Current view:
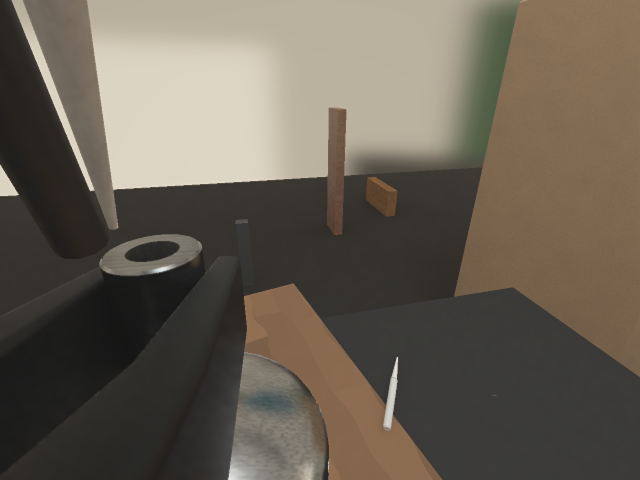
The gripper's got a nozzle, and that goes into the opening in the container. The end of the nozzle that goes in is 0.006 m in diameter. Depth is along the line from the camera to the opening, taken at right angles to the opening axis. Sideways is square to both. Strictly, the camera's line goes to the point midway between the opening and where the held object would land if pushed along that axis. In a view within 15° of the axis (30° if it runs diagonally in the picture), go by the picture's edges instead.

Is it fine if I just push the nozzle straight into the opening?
No. Swing the nozzle's rear end 14° away from the camera, pivoting on its tip. Move the nozzle 4 mm right. Then slide it straight in.
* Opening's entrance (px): (153, 250)
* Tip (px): (113, 227)
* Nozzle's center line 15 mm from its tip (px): (86, 123)
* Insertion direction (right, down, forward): [-0.01, 0.92, 0.39]
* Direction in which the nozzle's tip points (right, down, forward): [-0.15, 0.81, 0.56]
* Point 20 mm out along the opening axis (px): (123, 117)
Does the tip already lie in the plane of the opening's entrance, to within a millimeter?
No
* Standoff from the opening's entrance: 5 mm
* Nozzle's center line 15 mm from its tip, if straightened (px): (84, 118)
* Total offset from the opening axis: 4 mm
